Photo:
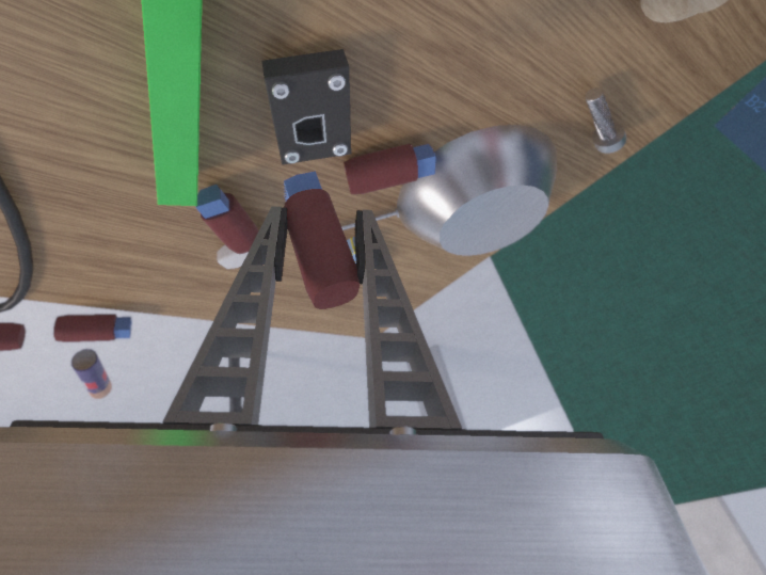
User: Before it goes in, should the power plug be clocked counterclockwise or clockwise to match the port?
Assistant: counterclockwise
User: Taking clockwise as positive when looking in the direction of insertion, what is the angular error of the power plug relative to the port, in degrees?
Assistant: 6.2°
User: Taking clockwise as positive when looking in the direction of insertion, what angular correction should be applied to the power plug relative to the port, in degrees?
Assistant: -6.2°
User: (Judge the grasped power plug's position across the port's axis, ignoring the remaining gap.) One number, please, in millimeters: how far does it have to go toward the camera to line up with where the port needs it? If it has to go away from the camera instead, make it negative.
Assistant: -9.3 mm
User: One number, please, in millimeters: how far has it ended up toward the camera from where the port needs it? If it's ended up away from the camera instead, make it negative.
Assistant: +9.3 mm
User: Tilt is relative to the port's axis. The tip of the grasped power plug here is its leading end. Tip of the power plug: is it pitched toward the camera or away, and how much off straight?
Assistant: Toward, 5.2°
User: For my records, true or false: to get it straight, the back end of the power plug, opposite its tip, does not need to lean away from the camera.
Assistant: True
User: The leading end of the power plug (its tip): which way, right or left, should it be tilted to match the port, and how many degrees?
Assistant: Right, 6.9°
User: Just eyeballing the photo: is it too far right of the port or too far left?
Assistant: It's too far left.
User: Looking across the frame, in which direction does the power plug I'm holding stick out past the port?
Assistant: To the left.
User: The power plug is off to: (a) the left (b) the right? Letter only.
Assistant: a
